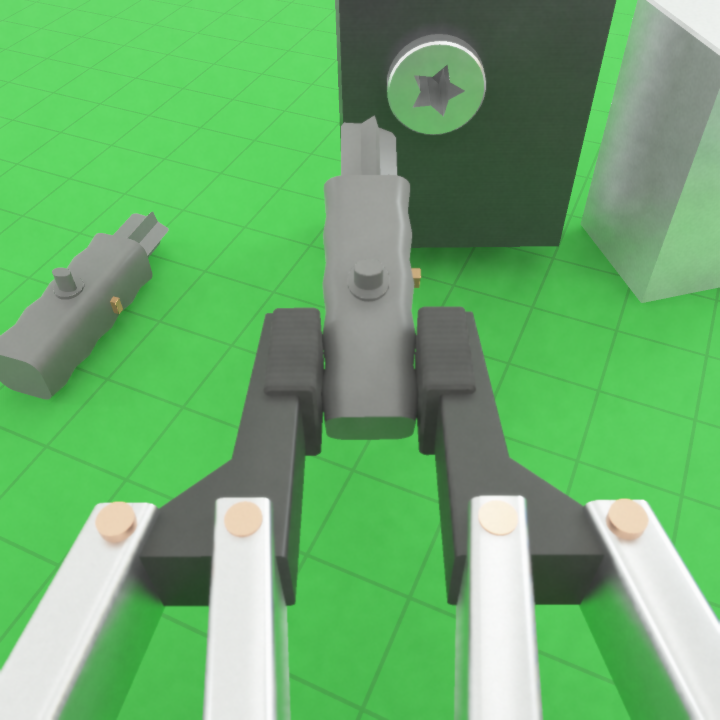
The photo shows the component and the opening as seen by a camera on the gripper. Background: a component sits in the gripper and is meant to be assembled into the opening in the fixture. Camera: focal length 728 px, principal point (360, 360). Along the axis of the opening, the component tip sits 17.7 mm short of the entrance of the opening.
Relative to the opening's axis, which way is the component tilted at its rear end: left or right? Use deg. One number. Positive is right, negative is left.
-2
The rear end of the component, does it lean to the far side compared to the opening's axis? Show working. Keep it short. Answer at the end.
If it were straight, the component would be seen about 30° from end-on
It's seen about 51° from end-on
Its rear end leans 51 - 30 = 21° to the far side, so its leading end points to the near side
Answer: Yes
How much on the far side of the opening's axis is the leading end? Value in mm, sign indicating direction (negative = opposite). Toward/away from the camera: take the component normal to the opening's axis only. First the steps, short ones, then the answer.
Leading end at (365, 133), opening at (436, 91)
Gap along the axis ≈ 17.7 mm
Pushed straight in, it lands at (365, 87)
Its miss has a component of 11.5 px to the near side
Scale that way ≈ 4.67 px/mm
Offset = 11.5 / 4.67 = 2.5 mm
Answer: -2.5
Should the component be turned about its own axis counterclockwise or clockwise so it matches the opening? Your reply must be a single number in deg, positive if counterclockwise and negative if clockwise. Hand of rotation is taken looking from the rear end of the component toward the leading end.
1
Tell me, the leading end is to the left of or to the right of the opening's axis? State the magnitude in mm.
Left, 14.3 mm
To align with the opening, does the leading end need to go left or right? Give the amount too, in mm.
Right, 14.3 mm
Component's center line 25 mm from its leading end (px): (367, 249)
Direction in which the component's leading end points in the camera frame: [-0.01, -0.93, 0.38]
